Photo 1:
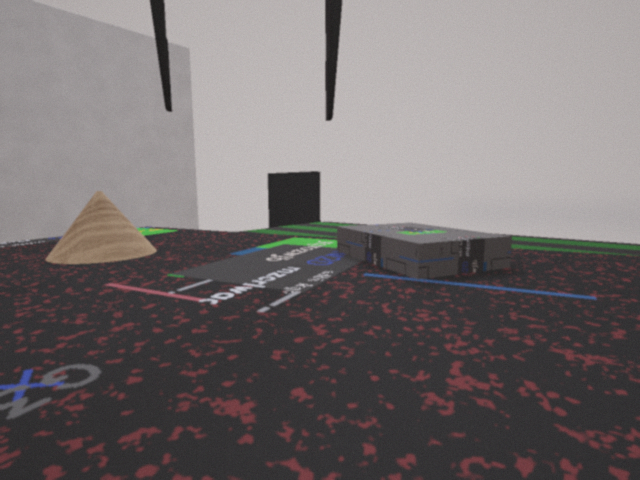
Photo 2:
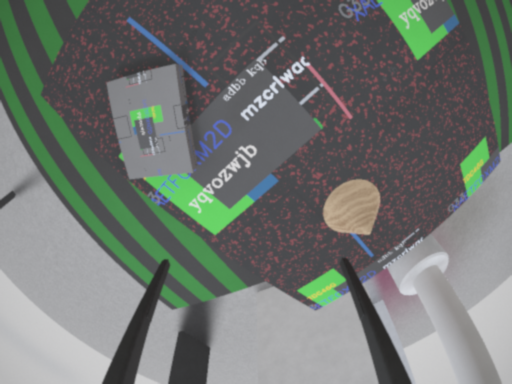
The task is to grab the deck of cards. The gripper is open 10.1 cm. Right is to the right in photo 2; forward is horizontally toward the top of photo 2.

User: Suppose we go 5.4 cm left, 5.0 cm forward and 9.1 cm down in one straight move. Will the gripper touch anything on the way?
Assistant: Yes.
